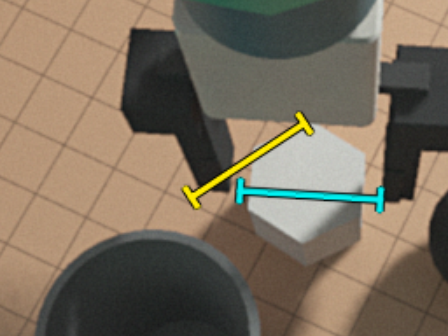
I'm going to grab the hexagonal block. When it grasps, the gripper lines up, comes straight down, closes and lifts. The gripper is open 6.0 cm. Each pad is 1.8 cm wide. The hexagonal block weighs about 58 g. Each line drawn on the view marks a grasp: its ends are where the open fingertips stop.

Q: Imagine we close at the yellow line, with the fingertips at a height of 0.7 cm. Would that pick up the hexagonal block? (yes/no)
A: no
